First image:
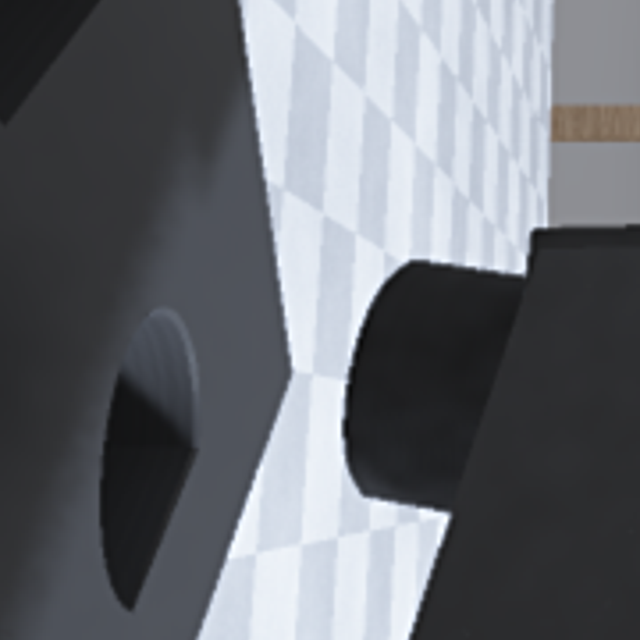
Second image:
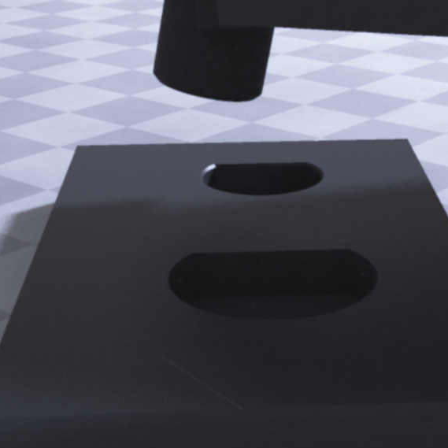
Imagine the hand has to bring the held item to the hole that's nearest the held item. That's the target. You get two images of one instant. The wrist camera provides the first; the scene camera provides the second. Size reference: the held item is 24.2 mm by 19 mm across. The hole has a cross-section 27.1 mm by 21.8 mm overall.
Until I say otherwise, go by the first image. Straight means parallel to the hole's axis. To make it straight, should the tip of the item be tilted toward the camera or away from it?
The tip should be tilted 8° toward the camera.
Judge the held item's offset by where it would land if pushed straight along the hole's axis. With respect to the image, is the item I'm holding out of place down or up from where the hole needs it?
up
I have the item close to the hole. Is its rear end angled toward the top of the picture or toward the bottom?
Bottom
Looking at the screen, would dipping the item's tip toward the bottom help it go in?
Yes
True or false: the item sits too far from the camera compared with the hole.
True
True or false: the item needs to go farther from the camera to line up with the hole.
False
